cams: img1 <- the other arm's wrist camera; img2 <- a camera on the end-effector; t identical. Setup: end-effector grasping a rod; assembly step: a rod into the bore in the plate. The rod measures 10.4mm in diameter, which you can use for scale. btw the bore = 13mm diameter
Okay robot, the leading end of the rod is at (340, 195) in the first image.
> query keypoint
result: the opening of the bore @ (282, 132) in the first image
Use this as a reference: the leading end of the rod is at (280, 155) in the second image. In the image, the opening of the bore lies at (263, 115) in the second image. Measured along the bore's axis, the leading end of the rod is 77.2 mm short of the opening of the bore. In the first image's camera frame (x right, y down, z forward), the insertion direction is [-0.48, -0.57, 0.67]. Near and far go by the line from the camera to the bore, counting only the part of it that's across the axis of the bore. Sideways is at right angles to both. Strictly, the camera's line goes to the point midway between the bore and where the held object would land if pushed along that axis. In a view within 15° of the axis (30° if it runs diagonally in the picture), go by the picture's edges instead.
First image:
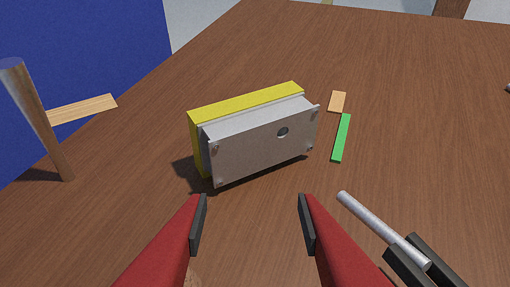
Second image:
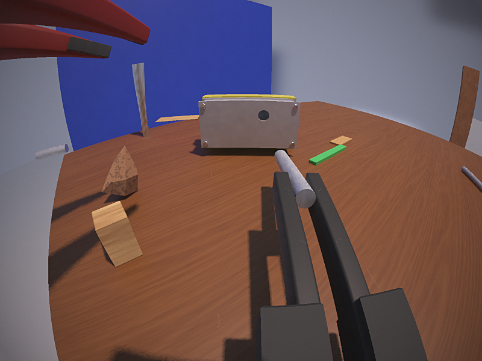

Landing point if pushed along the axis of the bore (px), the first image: (289, 143)
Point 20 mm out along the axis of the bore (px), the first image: (294, 144)
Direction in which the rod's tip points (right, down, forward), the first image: [-0.48, -0.44, 0.76]

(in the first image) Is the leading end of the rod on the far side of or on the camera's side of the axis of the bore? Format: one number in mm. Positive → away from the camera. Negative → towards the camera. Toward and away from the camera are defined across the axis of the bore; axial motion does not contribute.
19.0

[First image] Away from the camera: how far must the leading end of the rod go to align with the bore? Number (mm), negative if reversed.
-19.0
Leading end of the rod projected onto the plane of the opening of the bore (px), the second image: (271, 129)
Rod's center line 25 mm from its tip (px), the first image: (362, 213)
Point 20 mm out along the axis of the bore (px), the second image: (265, 119)

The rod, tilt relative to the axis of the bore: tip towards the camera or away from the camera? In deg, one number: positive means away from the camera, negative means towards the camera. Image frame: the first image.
7

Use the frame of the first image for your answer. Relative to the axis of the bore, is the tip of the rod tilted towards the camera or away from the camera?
Away
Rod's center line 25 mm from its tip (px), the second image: (285, 164)
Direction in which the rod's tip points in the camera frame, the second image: [0.03, -0.36, 0.93]

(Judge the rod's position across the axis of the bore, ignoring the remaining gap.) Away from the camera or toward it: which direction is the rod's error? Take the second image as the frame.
Away from the camera.

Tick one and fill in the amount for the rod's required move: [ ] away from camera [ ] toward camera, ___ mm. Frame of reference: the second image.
Toward camera, 19.1 mm

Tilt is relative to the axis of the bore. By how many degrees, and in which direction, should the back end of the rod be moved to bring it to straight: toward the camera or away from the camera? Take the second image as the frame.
8°, away from the camera

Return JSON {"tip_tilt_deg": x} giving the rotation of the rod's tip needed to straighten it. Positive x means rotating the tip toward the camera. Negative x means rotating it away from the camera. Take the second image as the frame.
{"tip_tilt_deg": 8}
